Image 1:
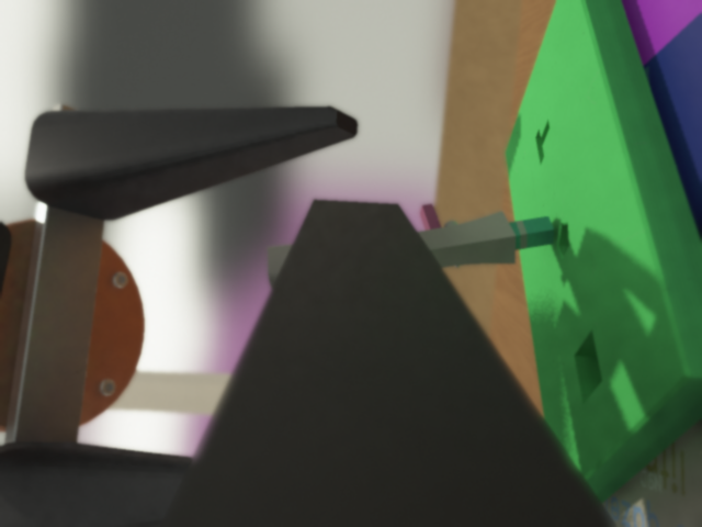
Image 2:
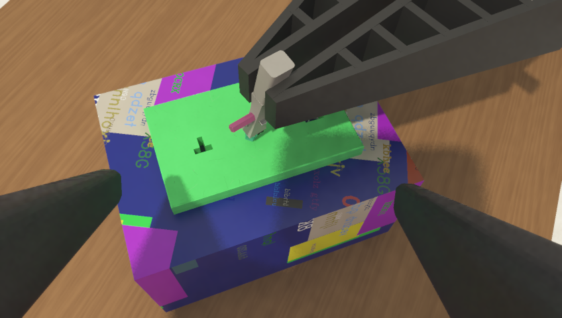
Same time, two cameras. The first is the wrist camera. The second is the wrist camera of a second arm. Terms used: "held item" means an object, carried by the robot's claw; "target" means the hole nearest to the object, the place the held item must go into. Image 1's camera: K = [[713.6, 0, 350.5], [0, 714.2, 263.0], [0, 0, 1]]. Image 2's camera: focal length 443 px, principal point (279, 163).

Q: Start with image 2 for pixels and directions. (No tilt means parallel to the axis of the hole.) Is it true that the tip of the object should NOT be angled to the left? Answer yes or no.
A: yes
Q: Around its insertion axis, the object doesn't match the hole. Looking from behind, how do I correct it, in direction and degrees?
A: Clockwise by 19°
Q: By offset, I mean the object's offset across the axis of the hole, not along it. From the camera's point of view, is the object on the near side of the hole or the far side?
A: The near side.
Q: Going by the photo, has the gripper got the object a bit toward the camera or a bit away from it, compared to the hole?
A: A bit toward the camera, 3.7 mm.
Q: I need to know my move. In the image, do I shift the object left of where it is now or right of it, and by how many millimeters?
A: Right of it, 2.7 mm
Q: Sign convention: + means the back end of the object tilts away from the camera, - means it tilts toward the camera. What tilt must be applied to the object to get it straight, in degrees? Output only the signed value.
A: +6
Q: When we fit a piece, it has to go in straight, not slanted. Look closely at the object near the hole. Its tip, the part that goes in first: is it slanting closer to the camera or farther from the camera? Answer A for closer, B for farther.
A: B
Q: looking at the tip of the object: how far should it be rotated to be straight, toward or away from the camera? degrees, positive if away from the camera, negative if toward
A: -6°
